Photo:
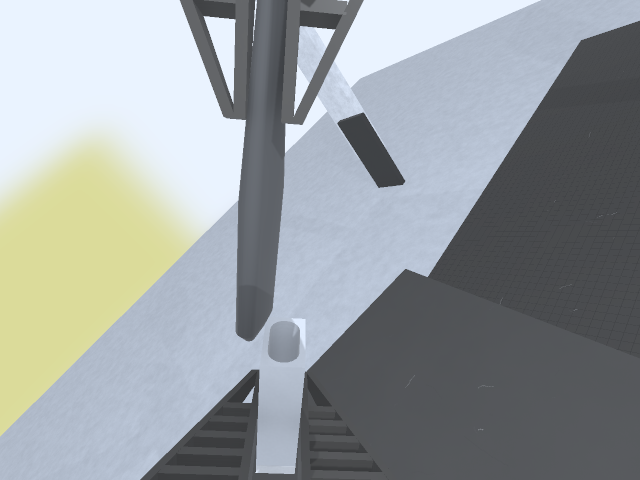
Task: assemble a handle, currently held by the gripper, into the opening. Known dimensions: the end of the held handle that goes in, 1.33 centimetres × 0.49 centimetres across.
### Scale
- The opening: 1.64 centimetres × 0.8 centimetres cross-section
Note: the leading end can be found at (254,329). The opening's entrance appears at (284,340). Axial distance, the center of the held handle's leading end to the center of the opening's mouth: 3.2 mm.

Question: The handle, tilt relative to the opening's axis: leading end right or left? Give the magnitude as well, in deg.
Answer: Left, 2°
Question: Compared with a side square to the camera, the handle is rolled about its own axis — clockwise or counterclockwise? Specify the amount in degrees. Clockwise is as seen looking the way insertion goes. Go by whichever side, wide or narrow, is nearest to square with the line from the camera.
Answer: Clockwise, 27°
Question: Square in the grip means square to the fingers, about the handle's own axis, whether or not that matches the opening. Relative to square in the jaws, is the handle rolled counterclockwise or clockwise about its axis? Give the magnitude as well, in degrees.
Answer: Clockwise, 24°
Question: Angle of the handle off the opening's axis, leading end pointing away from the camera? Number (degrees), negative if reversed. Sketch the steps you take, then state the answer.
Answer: If it were straight, the handle would be seen about 51° from end-on
It's seen about 41° from end-on
Its back end leans 51 - 41 = 10° toward the camera, so its leading end points away from the camera
So: +10
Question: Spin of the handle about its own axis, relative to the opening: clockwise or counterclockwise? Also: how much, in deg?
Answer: Clockwise, 23°
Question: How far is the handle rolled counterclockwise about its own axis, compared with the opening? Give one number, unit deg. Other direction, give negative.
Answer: -23
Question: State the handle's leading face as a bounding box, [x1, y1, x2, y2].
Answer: [243, 319, 264, 341]
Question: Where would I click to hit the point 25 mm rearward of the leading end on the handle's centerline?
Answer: (258,253)
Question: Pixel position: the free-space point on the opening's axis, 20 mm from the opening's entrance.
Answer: (288,274)
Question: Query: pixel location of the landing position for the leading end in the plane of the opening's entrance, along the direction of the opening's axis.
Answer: (253,339)
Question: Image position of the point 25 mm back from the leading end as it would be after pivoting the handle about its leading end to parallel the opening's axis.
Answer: (256,242)
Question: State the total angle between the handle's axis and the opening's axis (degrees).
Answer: 10°
